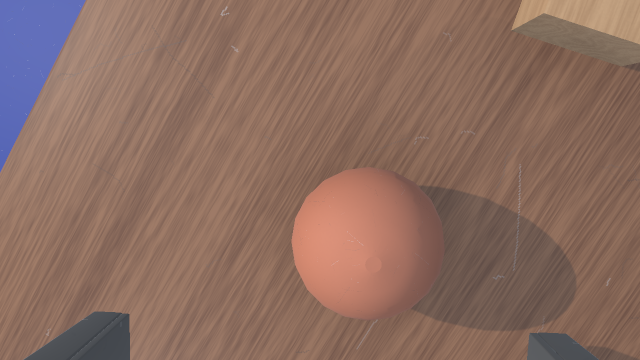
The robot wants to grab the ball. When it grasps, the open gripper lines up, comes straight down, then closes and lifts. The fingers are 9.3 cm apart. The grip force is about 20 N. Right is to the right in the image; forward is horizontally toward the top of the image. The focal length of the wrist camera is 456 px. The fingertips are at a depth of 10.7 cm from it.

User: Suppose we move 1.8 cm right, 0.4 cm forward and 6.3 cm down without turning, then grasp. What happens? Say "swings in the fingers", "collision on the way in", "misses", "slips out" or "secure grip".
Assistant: slips out

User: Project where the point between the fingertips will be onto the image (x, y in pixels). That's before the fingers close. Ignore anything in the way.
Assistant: (378, 257)
